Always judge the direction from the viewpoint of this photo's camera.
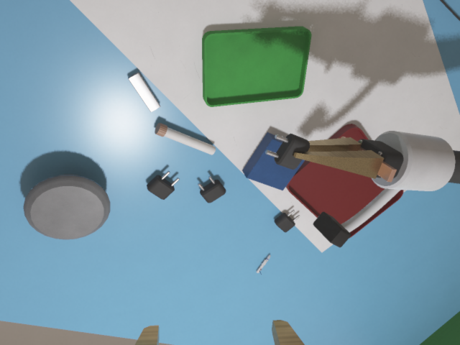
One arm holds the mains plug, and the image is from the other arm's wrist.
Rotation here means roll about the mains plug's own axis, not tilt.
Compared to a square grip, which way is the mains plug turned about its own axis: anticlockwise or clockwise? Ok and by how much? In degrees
clockwise, 7°
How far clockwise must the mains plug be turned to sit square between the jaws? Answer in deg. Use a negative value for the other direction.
-7
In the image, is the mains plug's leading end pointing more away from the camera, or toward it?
toward
